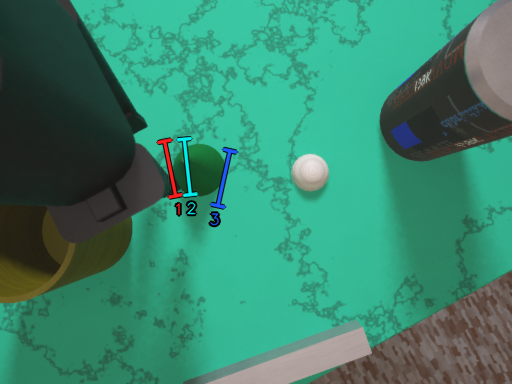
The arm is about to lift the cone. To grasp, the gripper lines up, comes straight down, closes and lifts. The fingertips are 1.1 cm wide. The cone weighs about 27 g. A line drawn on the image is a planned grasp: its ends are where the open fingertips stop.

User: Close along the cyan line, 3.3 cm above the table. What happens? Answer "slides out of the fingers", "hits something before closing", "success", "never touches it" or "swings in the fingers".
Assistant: success
